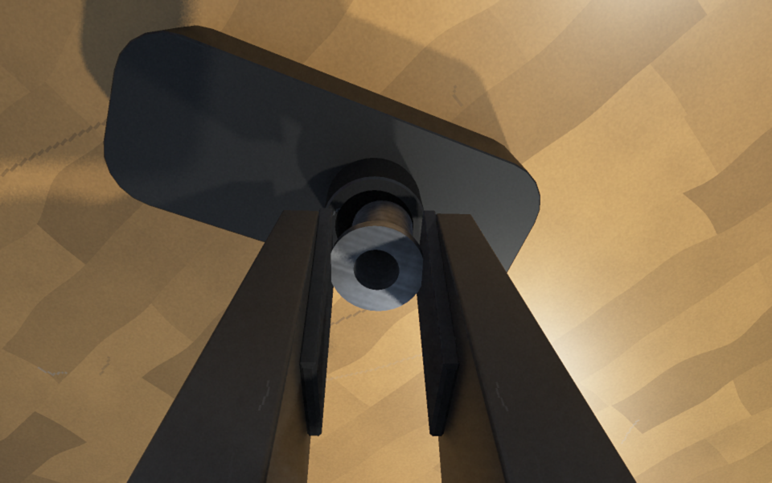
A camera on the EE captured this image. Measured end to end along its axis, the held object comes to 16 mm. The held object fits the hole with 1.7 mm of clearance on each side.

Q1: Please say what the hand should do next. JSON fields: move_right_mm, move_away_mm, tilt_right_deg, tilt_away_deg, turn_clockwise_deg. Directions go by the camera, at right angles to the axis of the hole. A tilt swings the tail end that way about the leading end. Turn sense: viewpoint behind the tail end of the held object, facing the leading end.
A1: {"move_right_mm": -1.5, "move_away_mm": -0.2, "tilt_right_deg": 5, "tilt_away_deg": 1, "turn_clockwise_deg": 0}
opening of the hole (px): (374, 227)
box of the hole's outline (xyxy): [335, 190, 413, 261]
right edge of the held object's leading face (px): (412, 228)
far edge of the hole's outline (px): (376, 261)
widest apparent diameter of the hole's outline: 78 px
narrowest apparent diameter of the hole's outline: 71 px
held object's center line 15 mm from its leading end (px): (377, 266)
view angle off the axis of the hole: 24°
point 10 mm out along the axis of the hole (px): (375, 250)
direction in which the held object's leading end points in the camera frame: [0.06, -0.43, 0.90]
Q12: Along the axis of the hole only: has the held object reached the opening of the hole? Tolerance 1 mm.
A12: yes
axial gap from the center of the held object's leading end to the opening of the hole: 1 mm
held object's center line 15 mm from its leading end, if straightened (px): (384, 267)
